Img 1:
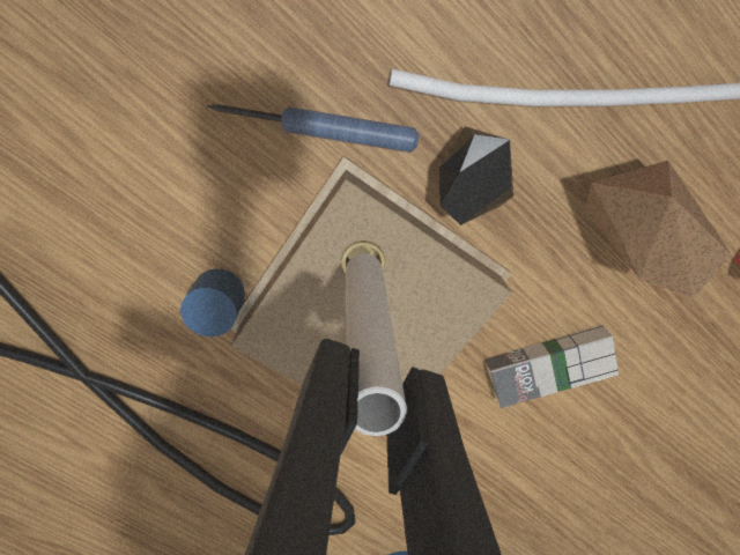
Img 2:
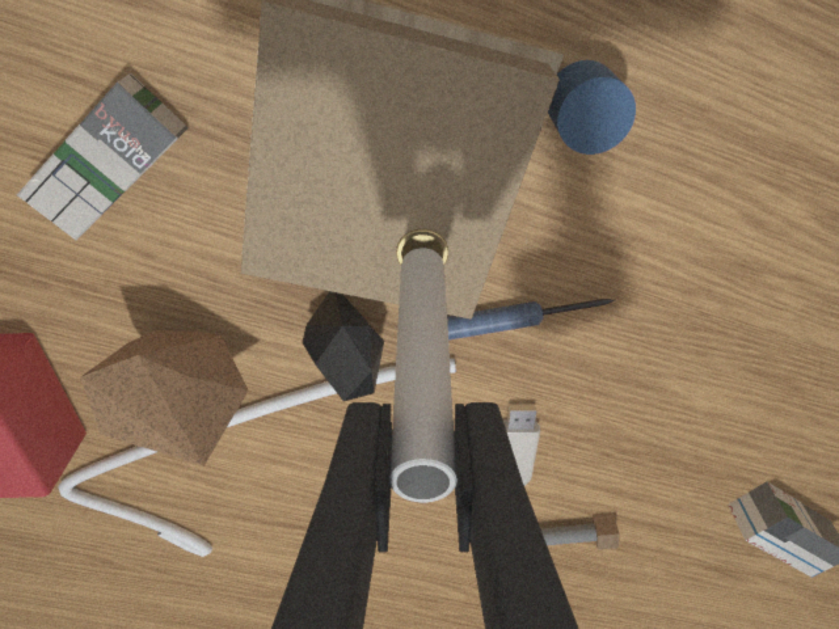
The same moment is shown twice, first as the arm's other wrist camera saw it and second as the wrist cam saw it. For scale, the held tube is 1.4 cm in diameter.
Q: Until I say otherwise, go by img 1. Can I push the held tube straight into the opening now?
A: Yes. It's lined up and straight, so guide it straight in.
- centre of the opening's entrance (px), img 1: (363, 262)
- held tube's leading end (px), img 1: (364, 270)
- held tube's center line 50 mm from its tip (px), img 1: (369, 336)
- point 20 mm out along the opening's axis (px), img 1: (365, 283)
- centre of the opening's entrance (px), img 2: (422, 253)
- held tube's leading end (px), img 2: (422, 267)
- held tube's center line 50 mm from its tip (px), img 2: (422, 369)
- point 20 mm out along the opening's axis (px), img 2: (422, 286)
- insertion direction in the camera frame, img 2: [0.00, -0.59, 0.81]
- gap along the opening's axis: 8 mm
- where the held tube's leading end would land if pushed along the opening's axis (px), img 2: (422, 253)
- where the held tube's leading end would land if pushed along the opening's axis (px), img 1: (363, 262)
